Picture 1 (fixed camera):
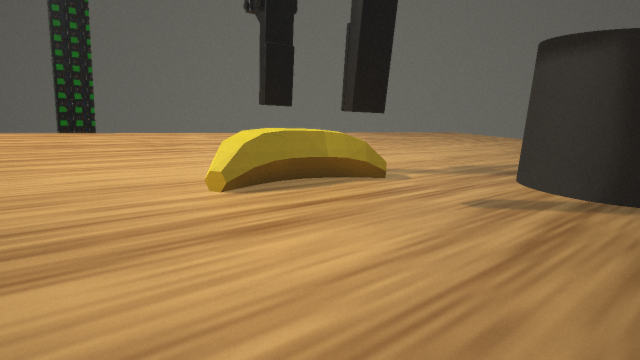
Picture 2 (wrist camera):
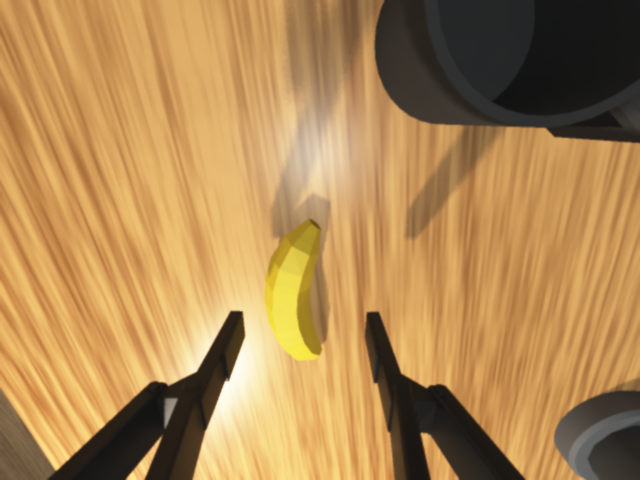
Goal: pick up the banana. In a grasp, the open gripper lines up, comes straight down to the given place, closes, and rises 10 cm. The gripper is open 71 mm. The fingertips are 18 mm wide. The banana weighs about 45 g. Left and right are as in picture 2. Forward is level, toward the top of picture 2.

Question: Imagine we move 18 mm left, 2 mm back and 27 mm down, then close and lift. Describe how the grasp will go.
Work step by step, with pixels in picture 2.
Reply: Open fingertips: [228, 300] and [333, 301]
Their height above the table: 10 mm
Way in: clear.
The fingers overlap it by 16 mm from their tips.
Width at the pads: 29 mm
Once gripped, the pads press on it head-on.
Weight: about 45 g
Center of mass: [293, 300], 4 mm horizontally from the middle of where it's gripped
The pads can hold that.
Answer: It's held firmly, and lifts cleanly.
